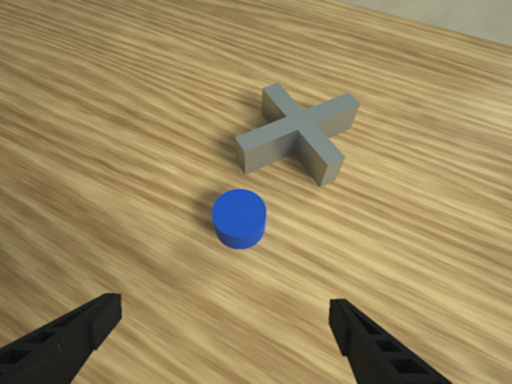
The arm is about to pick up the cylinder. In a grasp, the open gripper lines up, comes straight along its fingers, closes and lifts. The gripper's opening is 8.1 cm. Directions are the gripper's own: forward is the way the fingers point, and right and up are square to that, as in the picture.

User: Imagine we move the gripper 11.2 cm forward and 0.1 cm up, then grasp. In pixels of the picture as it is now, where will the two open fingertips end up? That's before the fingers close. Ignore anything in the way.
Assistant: (186, 228) and (293, 231)

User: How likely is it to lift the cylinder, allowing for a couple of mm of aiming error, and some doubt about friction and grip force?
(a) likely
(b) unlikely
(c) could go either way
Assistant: c
